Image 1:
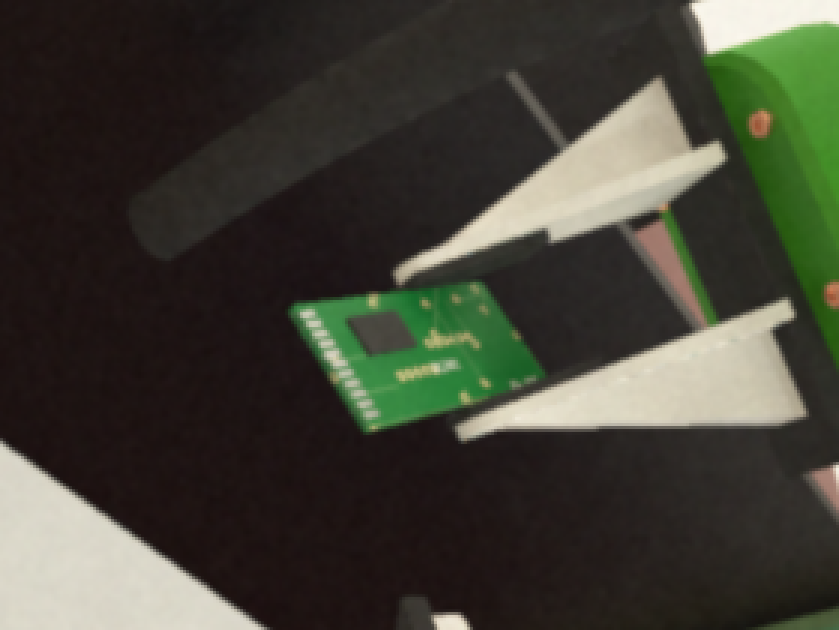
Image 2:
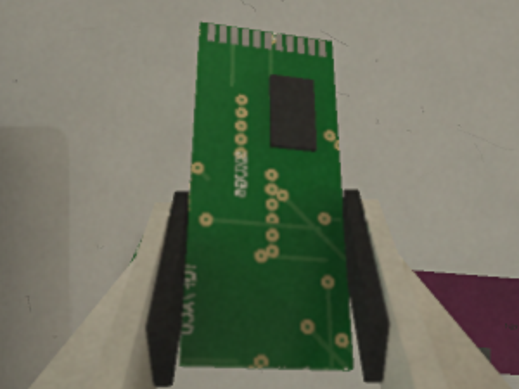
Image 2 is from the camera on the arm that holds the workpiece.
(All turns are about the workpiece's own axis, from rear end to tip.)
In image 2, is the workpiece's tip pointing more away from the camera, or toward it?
away

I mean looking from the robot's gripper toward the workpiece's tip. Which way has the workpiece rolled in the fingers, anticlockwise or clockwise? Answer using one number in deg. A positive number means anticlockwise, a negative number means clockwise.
-13

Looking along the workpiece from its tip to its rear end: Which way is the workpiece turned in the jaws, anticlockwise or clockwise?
anticlockwise

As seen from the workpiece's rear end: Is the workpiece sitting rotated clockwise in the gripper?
yes

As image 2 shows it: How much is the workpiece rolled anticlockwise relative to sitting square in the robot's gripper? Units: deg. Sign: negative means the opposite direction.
-13
